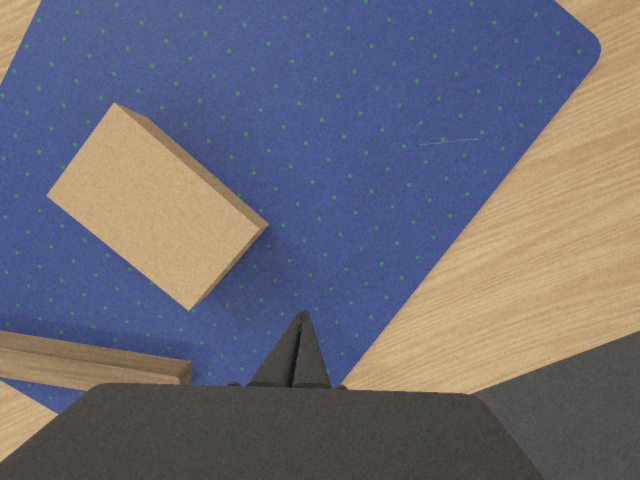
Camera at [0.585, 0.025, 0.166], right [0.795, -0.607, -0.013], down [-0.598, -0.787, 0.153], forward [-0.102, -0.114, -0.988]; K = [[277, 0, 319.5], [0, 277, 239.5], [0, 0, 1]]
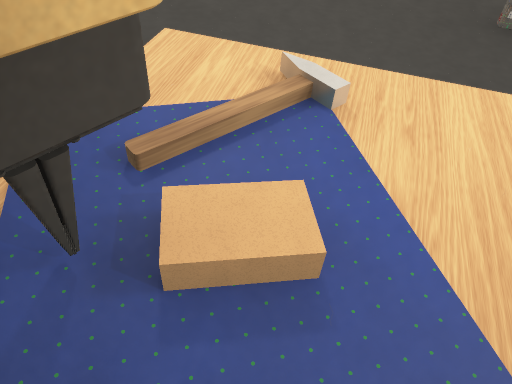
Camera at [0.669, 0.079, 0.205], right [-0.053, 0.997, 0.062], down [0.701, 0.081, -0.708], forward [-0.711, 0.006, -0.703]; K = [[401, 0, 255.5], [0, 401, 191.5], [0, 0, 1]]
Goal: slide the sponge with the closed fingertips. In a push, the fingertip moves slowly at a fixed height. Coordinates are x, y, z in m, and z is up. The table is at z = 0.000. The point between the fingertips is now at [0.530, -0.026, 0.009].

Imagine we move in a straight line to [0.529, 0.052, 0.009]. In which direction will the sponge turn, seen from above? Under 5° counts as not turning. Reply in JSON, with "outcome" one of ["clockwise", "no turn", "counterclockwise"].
{"outcome": "counterclockwise"}
